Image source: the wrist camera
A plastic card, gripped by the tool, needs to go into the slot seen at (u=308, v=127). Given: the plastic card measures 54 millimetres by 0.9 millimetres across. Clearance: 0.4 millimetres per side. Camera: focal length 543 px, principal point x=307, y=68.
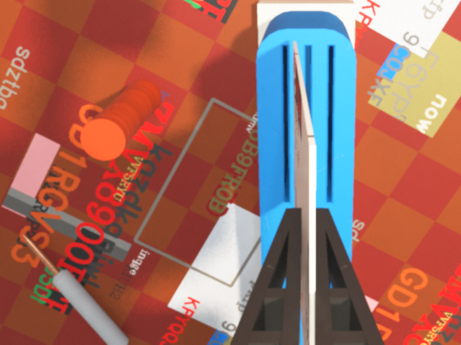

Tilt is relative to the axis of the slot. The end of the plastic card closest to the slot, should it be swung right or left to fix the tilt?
It should be swung right.

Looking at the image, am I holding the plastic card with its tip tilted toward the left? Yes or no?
Yes

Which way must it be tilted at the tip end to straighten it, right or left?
right

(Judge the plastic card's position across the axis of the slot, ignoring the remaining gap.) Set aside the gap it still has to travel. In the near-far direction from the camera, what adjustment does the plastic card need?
Move it farther from the camera.

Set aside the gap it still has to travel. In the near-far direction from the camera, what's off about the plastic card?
It's too near the camera.

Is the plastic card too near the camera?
Yes

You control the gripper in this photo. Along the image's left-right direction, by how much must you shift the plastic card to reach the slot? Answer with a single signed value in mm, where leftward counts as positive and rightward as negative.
-4.1 mm

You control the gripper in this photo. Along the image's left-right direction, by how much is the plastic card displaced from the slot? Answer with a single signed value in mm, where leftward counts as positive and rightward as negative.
+4.1 mm

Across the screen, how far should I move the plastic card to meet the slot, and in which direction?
4.1 mm to the right

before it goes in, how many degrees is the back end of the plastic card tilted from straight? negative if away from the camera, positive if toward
+2°

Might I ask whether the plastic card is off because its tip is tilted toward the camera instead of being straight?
No

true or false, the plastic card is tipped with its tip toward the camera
false
